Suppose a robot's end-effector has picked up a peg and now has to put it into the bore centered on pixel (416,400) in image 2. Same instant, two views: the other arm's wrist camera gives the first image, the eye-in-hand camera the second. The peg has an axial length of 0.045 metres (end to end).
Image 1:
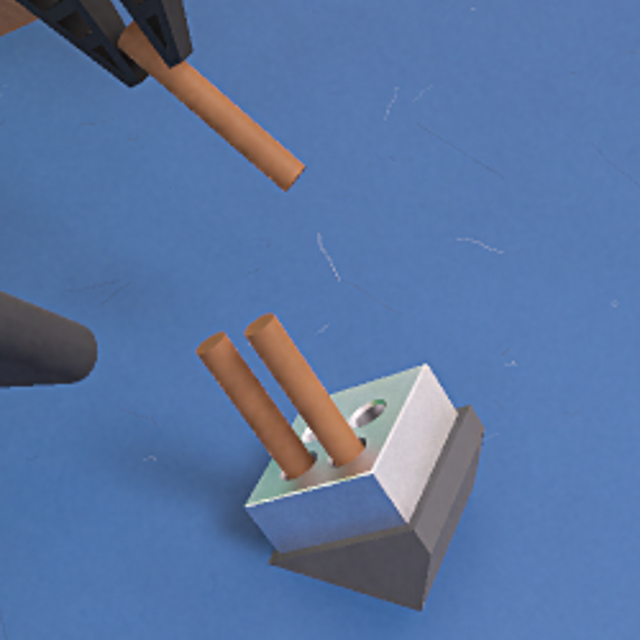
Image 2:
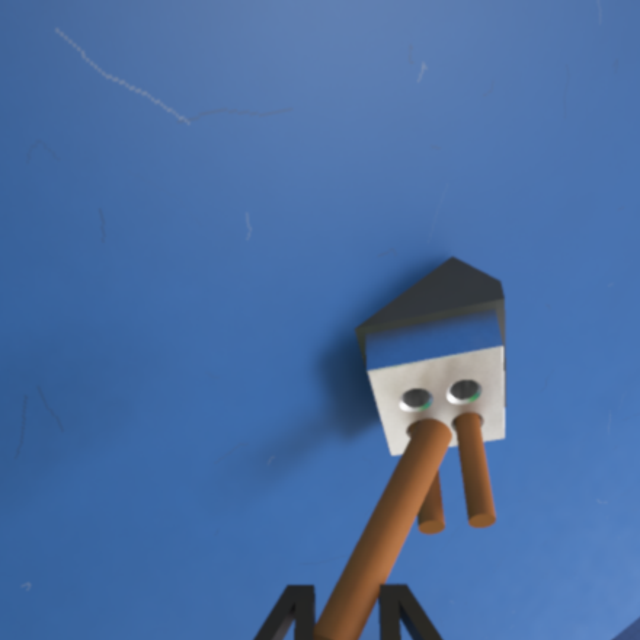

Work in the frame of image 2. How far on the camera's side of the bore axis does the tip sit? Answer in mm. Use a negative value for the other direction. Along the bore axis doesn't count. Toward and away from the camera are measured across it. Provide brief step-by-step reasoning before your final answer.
Image 2: tip at (434, 431), bore at (416, 400)
Image 1: tip at (295, 179), bore at (320, 427)
Let g be the gap along the axis, d the offset away from image 2's camera, and s the offset to the right in image 2
s ≈ 3.3 mm
In image 2 it looks 6.1 mm out along the axis: 0.74 g + 0.68 d - 0.01 s = 6.1
In image 1 it looks 46.0 mm out along the axis: 0.92 g - 0.29 d - 0.27 s = 46.0
Solving: g = 40.1 mm, d = -34.6 mm
Final answer: 34.6
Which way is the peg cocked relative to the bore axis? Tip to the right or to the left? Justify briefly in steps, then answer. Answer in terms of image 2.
Tip at (434, 431)
30 mm back along its center line: (370, 563)
If it were straight, that would be at (450, 578)
The difference has a component of 78.8 px to the left
At about 6.29 px/mm, that's 78.8 / 6.29 = 12.5 mm
Its tail end leans asin(12.5 / 30) = 25° that way, so its tip points to the right
Final answer: right
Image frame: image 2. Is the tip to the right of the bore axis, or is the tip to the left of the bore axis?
right
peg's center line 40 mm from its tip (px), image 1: (147, 50)
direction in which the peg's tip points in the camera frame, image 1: [0.77, 0.62, 0.15]
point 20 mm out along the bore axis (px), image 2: (421, 459)
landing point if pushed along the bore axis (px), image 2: (418, 290)
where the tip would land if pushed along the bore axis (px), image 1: (389, 329)
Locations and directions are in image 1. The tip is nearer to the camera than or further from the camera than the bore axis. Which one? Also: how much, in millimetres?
further, 24.3 mm
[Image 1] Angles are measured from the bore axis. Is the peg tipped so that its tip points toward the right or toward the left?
Its tip points toward the right.
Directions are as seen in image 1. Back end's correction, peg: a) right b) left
a
